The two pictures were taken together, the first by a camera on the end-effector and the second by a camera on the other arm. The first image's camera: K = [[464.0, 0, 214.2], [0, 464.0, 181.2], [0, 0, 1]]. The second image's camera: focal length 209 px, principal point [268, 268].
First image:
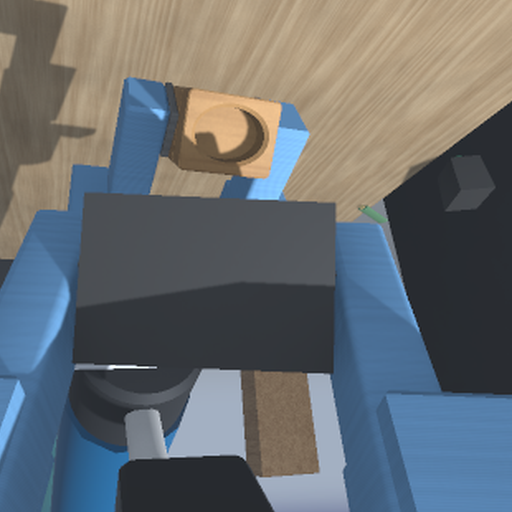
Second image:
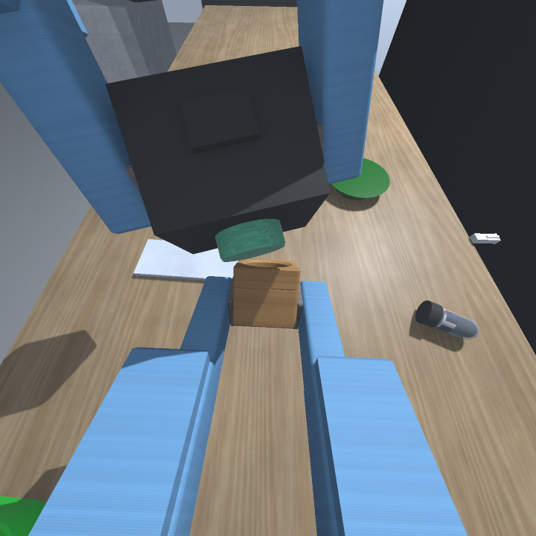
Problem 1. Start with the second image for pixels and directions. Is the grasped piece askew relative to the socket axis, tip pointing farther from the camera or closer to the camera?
closer

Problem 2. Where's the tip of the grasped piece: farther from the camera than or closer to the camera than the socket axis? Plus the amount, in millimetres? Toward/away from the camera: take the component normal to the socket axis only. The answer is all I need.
closer, 31 mm

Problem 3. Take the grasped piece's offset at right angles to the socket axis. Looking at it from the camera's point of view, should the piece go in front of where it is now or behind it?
behind

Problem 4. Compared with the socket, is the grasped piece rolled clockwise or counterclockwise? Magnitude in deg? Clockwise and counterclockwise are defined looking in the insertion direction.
counterclockwise, 4°

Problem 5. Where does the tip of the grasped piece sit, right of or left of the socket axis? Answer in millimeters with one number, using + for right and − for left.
-4
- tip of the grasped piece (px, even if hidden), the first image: [207, 263]
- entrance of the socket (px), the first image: [231, 135]
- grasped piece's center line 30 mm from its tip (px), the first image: [207, 275]
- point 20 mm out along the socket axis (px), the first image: [260, 147]
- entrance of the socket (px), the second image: [267, 263]
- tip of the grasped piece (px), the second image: [254, 253]
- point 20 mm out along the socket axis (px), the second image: [269, 213]
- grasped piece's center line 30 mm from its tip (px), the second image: [226, 148]
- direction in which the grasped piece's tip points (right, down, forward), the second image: [0.25, 0.96, -0.08]
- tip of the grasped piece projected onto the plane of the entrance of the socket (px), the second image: [252, 284]
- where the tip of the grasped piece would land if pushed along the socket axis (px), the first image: [199, 251]
